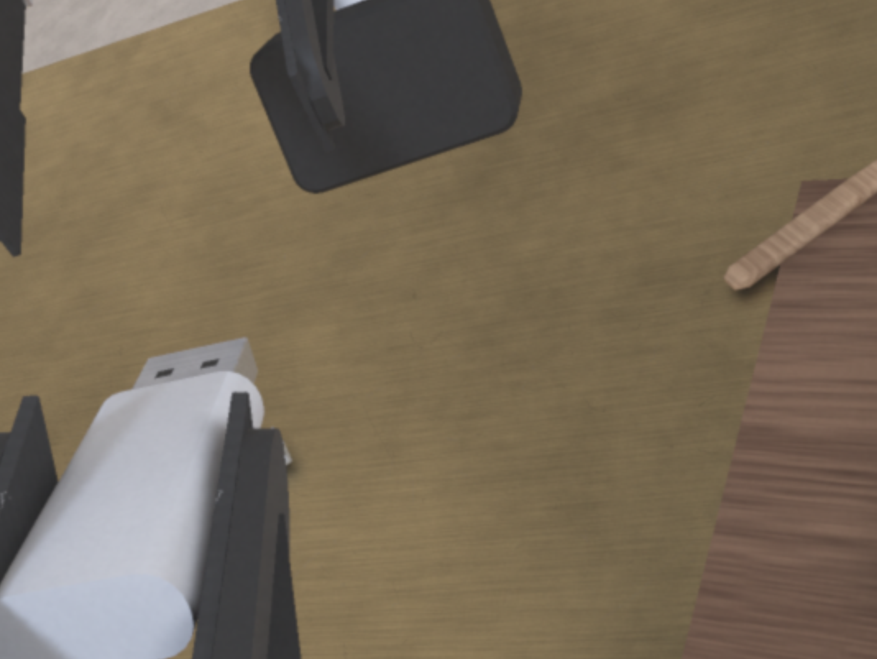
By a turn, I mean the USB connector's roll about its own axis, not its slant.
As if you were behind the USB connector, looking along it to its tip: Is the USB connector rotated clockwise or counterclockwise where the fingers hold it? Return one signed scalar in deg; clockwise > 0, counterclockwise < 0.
-13
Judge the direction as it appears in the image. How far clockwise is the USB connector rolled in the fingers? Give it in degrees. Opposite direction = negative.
-13
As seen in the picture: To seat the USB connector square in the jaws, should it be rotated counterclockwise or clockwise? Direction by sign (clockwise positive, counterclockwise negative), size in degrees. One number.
+13
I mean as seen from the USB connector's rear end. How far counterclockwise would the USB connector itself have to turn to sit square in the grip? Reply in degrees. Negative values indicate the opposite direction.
-13
